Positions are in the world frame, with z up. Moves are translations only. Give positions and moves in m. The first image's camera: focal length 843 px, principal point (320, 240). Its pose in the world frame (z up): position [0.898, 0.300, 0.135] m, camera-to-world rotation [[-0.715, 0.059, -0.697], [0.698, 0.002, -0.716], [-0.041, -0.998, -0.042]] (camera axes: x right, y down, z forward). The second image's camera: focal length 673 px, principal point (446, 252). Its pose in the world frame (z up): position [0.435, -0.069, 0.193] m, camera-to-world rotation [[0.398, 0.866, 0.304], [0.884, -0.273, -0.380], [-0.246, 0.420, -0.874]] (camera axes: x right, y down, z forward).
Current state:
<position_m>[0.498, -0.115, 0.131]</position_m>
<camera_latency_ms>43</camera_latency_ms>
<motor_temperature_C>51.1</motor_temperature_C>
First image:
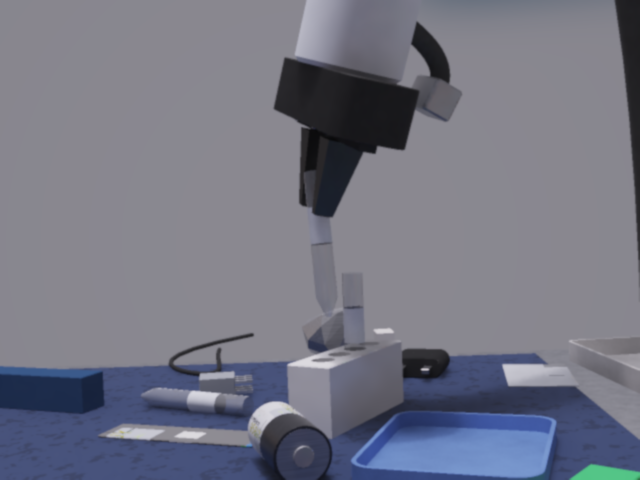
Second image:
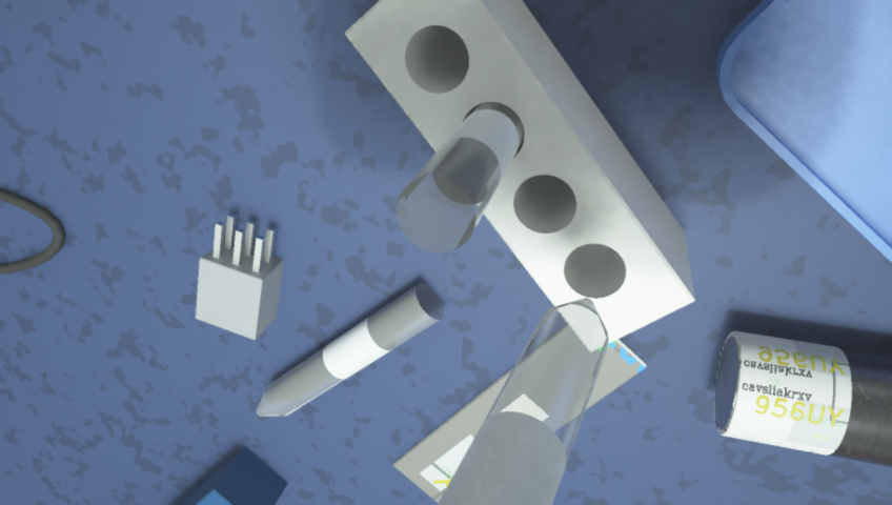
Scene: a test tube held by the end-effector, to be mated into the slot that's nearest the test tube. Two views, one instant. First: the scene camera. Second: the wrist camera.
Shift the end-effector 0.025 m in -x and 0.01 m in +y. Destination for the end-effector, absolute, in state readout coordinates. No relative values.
[0.473, -0.105, 0.131]

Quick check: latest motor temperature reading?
51.1 C
